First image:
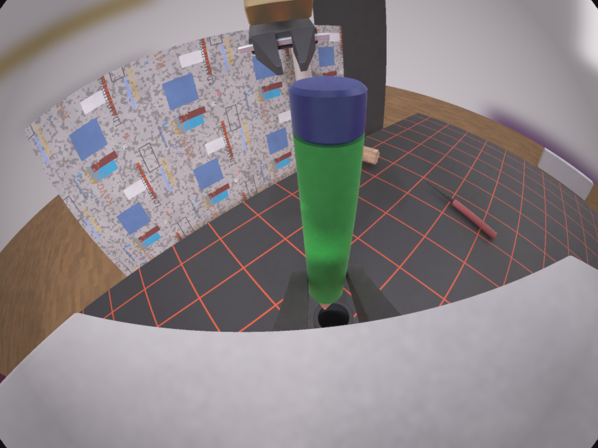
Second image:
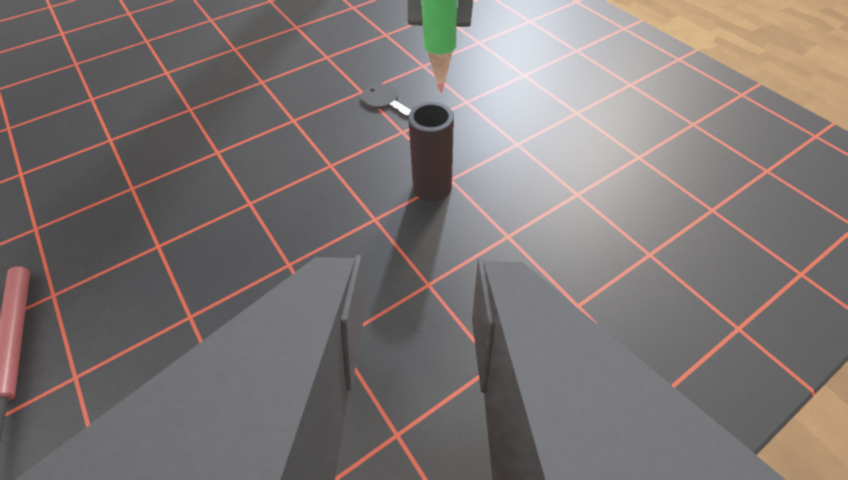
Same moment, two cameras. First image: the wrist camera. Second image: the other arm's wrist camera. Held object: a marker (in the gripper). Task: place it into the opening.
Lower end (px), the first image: (325, 308)
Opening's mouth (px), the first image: (333, 317)
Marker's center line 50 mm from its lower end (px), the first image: (327, 260)
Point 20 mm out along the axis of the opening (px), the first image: (334, 304)
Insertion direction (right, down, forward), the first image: [0.10, 0.70, 0.71]
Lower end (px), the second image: (440, 92)
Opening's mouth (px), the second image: (431, 115)
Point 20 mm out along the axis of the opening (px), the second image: (430, 84)
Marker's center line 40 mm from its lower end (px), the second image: (439, 17)
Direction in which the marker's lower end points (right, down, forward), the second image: [0.03, 0.63, 0.78]
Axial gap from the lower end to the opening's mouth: 15.8 mm
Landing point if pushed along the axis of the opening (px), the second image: (440, 116)
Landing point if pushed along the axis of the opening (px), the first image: (325, 318)
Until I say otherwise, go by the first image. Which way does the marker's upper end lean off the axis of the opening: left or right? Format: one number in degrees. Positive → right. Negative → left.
1
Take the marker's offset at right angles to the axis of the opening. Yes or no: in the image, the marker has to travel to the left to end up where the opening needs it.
No
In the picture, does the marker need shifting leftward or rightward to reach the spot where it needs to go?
It needs shifting rightward.
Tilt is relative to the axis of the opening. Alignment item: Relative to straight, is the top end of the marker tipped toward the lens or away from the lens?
The top end is tipped 2° toward the lens.
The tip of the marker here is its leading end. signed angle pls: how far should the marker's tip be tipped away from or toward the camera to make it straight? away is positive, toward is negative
-2°
